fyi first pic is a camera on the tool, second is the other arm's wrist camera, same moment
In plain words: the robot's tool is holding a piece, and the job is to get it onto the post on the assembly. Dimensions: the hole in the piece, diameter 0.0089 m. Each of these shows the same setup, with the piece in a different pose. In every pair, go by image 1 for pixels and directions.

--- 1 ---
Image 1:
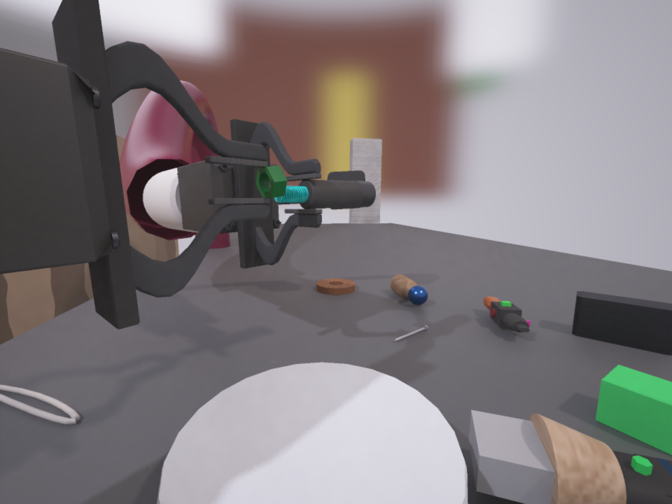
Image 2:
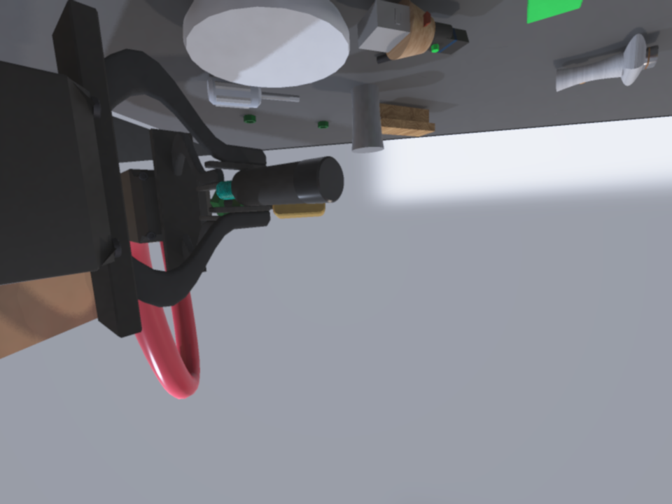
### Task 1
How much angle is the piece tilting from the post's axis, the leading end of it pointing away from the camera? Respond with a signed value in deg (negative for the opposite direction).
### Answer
4
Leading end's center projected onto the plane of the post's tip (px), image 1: [284, 181]
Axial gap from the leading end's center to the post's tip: 3.1 mm

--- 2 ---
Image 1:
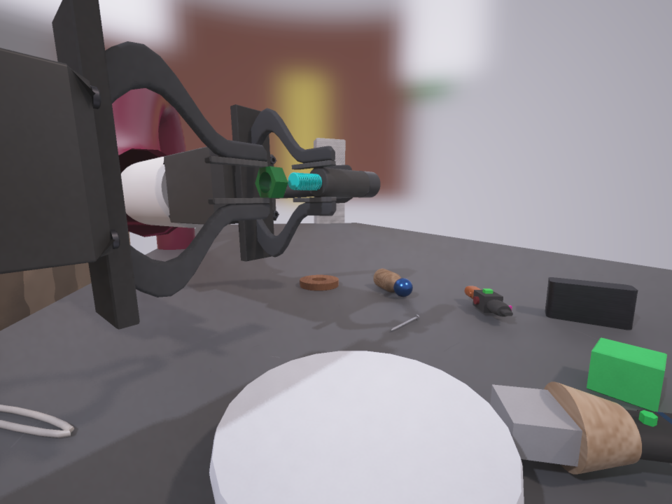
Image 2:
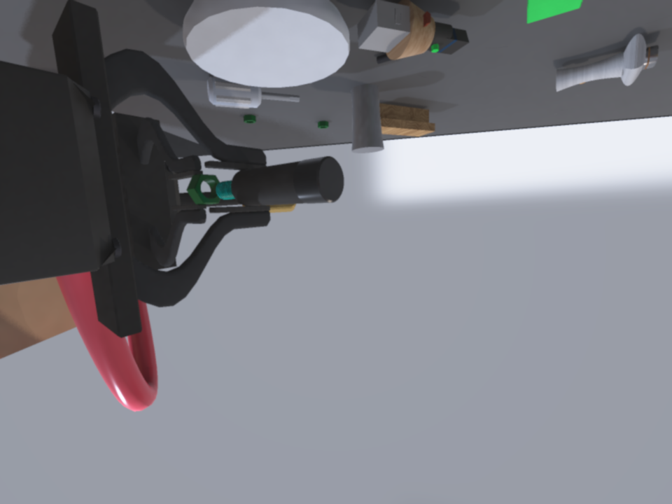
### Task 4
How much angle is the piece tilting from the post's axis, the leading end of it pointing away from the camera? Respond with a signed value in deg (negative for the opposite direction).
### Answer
1
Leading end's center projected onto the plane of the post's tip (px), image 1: [290, 183]
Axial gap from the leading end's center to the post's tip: 7.0 mm

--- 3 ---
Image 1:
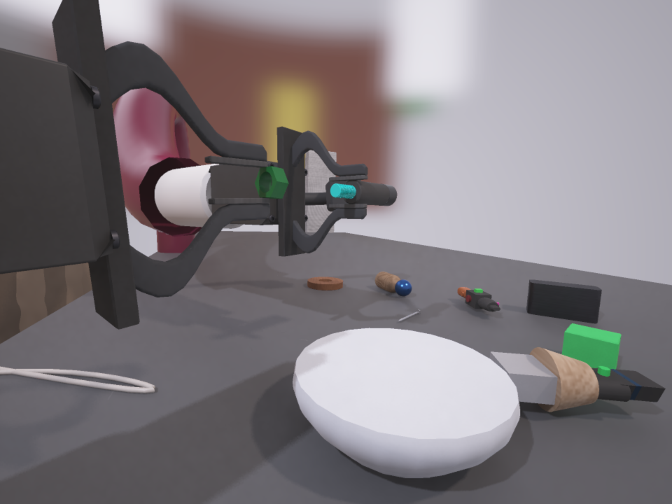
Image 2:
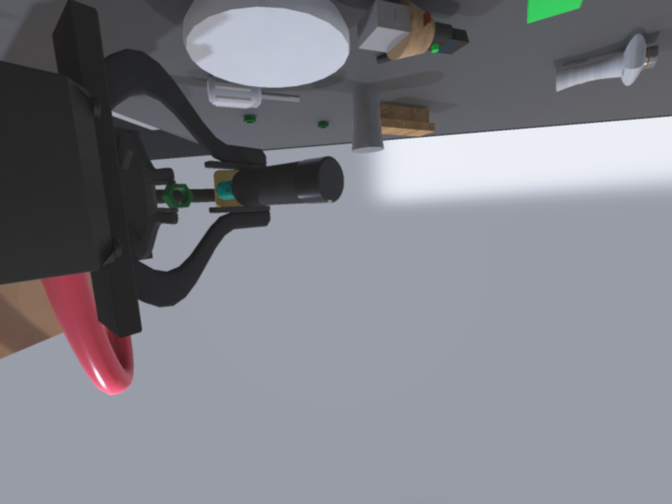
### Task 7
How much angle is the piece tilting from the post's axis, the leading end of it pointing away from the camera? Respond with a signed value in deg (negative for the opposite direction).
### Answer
1
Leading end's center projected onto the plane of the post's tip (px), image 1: [342, 190]
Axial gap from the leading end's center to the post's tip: 46.8 mm

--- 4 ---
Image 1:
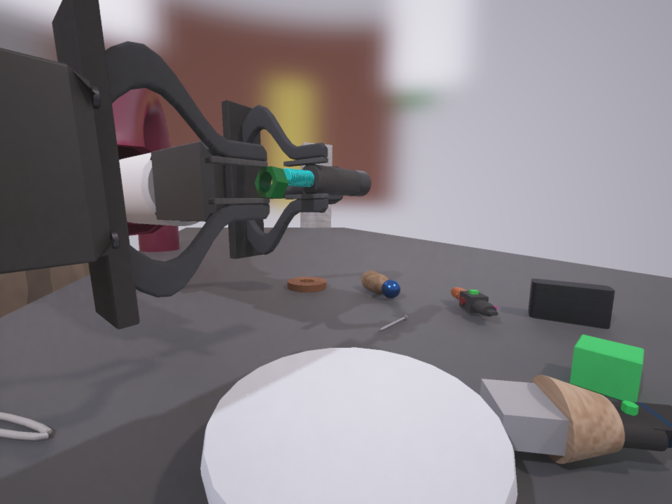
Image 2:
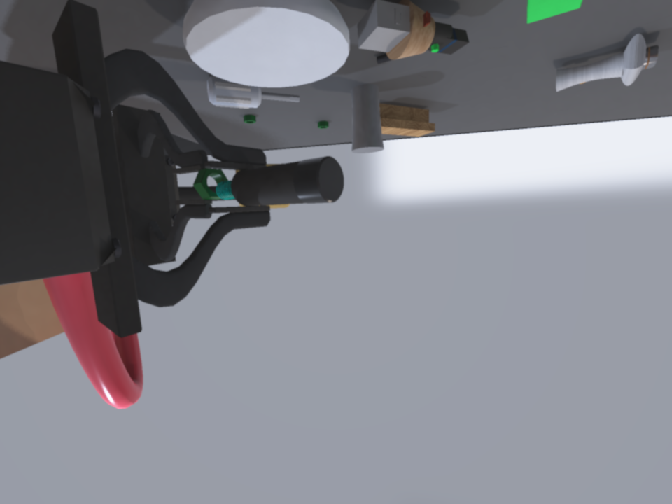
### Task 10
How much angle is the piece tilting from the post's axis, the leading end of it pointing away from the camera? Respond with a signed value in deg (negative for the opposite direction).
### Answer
1
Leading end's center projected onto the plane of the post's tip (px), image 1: [285, 184]
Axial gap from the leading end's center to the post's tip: 4.7 mm

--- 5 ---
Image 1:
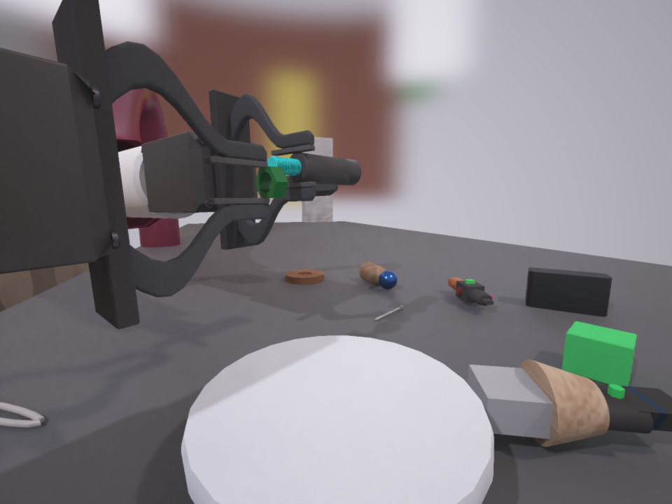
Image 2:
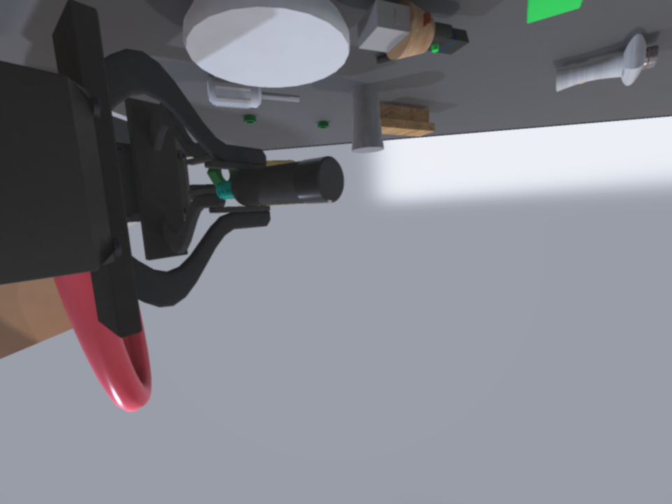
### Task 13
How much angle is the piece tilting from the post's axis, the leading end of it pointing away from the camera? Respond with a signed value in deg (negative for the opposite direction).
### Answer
0
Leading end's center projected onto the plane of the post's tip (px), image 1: [279, 183]
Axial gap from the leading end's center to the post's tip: 1.0 mm

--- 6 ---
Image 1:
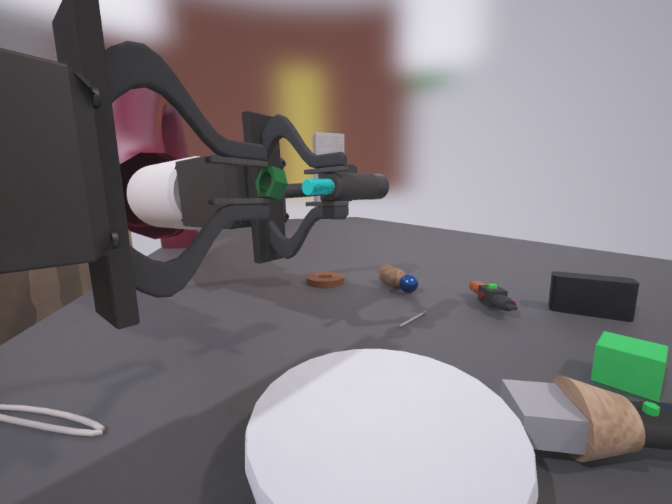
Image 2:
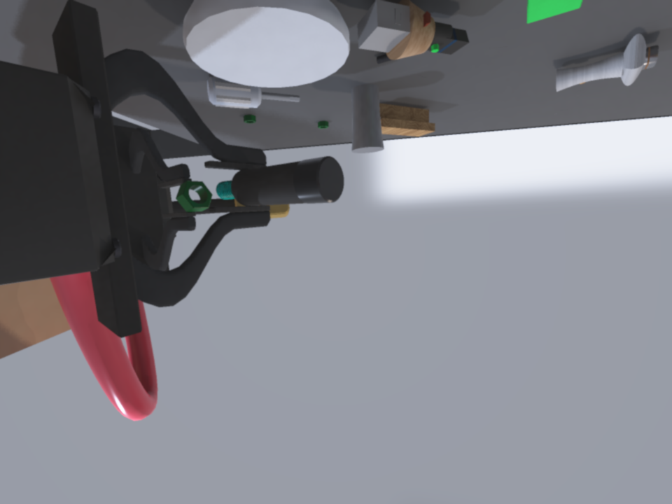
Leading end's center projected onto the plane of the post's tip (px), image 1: [302, 185]
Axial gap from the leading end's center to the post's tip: 14.3 mm
